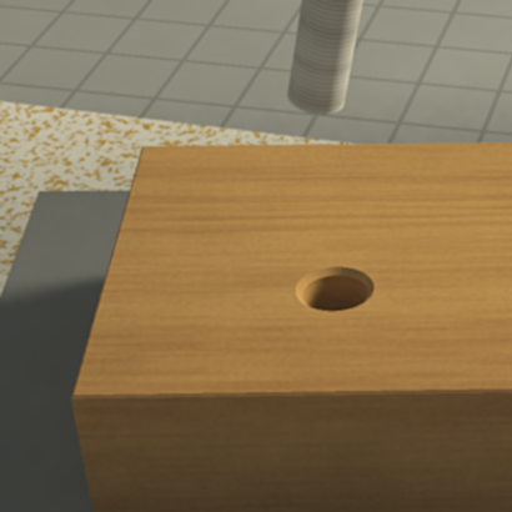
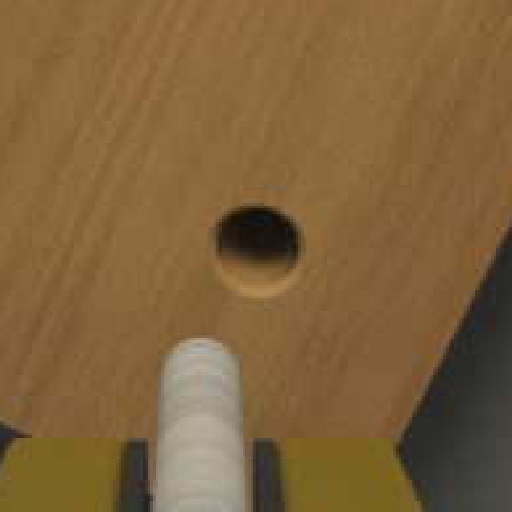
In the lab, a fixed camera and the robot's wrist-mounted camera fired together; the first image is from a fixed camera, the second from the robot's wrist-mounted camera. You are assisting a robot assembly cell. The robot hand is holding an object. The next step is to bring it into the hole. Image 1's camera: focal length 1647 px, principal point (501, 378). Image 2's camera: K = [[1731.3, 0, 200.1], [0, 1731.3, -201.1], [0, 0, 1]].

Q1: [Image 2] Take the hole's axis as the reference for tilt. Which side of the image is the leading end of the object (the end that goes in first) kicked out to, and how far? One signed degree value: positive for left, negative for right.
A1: 4.6°
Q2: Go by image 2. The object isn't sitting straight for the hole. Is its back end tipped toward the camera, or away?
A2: Toward
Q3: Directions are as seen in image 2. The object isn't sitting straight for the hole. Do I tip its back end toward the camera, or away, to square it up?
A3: Away
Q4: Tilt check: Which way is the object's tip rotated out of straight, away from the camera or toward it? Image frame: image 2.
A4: The tip is rotated 11.3° away from the camera.
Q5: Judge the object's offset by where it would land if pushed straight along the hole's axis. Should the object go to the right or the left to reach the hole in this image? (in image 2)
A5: The right
